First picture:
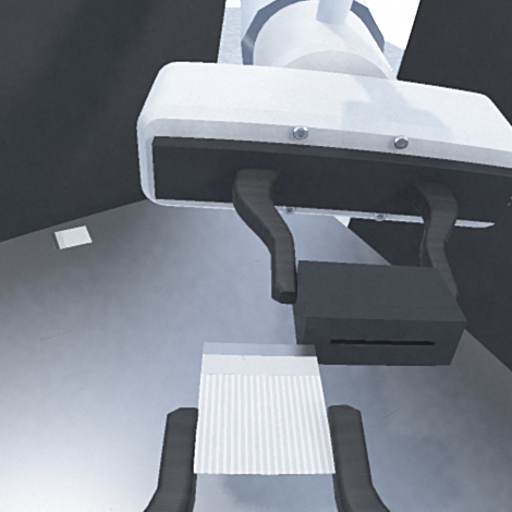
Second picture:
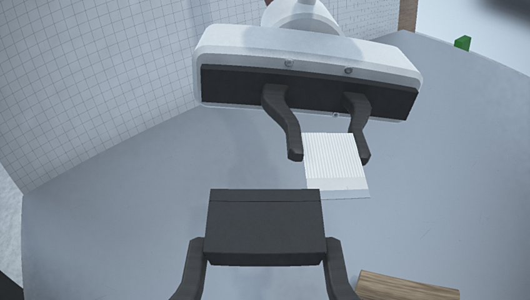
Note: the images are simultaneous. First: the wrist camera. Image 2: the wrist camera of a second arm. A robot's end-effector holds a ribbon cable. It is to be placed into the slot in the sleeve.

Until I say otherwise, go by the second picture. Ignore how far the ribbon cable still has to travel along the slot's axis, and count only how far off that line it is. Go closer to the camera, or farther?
Closer.
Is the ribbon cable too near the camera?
No
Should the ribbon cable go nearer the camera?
Yes
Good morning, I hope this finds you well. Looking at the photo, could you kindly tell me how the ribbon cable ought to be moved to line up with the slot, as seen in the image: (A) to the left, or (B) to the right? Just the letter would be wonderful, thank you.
A
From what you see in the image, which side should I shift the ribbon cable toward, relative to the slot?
The left
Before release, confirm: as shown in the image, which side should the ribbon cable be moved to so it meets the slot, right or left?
Left
